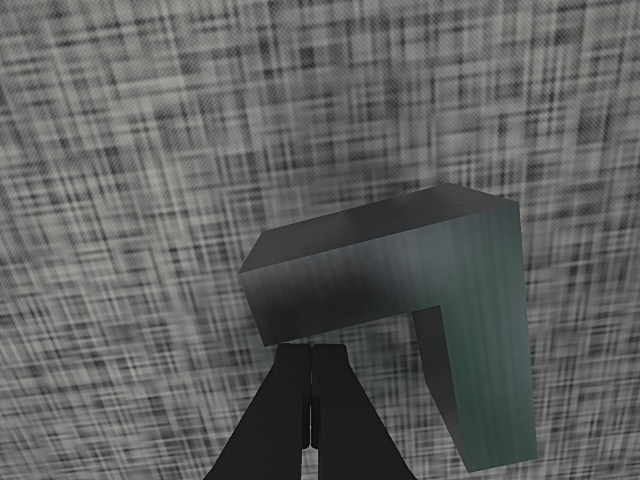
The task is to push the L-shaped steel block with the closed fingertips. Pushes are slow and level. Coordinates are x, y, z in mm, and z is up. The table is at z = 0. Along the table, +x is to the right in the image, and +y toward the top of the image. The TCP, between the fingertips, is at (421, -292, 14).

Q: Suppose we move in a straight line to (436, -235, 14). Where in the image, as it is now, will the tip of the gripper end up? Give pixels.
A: (366, 174)

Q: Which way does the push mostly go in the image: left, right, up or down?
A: up

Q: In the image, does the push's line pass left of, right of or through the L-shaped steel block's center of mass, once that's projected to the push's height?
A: Left of it

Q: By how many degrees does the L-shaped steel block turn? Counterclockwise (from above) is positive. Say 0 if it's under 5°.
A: -48

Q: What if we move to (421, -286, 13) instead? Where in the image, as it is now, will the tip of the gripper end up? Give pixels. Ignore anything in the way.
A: (308, 348)

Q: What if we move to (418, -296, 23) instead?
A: (300, 401)

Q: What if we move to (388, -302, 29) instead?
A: (183, 441)

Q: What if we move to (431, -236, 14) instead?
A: (347, 180)
